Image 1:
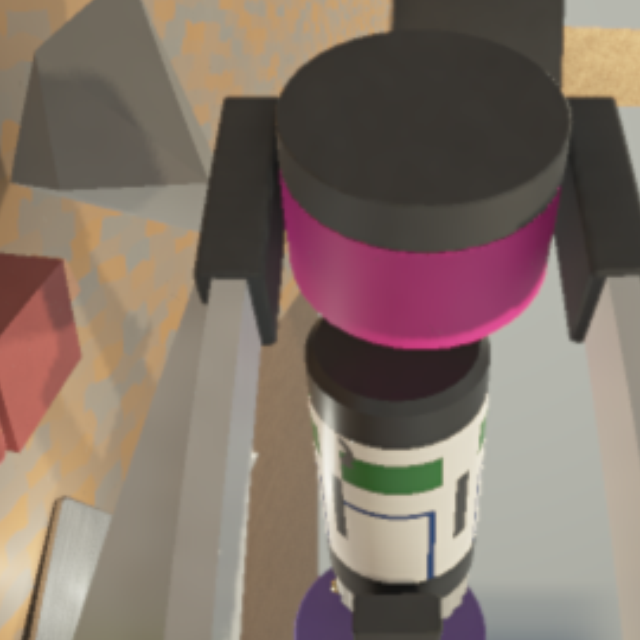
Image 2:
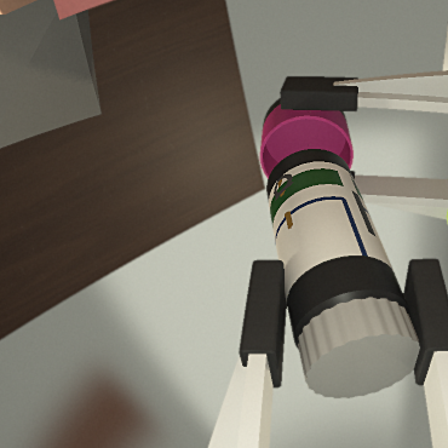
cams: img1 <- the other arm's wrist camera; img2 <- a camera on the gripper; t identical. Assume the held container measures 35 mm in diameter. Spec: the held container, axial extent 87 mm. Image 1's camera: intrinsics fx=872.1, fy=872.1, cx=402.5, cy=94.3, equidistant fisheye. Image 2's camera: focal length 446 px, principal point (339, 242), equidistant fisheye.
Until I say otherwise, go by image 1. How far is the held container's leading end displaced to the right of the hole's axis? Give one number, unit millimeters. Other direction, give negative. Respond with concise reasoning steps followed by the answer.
Leading end at (397, 340), hole at (418, 248)
Gap along the axis ≈ 24.6 mm
Pushed straight in, it lands at (398, 248)
Its miss has a component of 20.3 px left
Scale that way ≈ 6.04 px/mm
Offset = 20.3 / 6.04 = 3.4 mm
=> -3.4
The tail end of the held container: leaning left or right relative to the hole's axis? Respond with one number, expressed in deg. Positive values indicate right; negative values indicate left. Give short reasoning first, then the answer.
Leading end at (397, 340)
50 mm back along its center line: (400, 495)
If it were straight, that would be at (395, 471)
The difference has a component of 5.7 px right
At about 4.43 px/mm, that's 5.7 / 4.43 = 1.3 mm
Its tail end leans asin(1.3 / 50) = 1° that way, so its leading end points left
=> 1
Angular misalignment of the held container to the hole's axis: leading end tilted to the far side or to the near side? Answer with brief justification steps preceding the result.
Leading end at (397, 340)
50 mm back along its center line: (400, 495)
If it were straight, that would be at (395, 471)
The difference has a component of 25.0 px to the near side
At about 3.76 px/mm, that's 25.0 / 3.76 = 6.6 mm
Its tail end leans asin(6.6 / 50) = 8° that way, so its leading end points to the far side
=> far side
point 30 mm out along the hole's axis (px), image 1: (414, 356)
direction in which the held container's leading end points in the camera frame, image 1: [-0.01, -0.88, -0.47]
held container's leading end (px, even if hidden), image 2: (308, 182)
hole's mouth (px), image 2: (306, 158)
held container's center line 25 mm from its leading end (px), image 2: (320, 222)
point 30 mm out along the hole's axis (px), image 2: (309, 197)
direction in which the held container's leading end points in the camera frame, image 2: [-0.22, -0.68, 0.70]
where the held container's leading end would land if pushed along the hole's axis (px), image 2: (306, 151)
